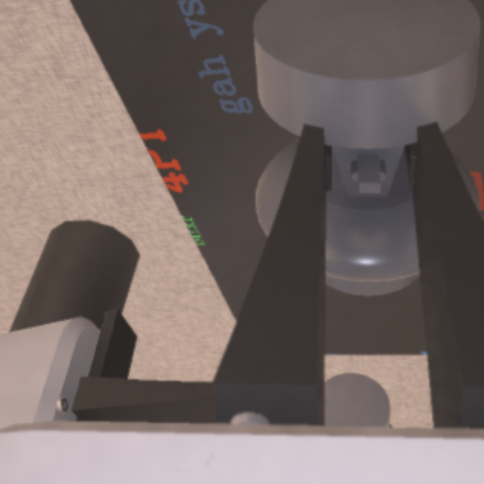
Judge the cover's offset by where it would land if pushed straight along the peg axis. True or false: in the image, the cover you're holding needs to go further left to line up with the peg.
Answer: True
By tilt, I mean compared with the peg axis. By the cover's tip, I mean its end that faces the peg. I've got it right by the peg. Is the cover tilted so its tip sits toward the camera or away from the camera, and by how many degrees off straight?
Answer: Tip toward the camera, 3°
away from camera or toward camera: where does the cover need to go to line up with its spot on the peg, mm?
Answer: away from camera, 2.6 mm
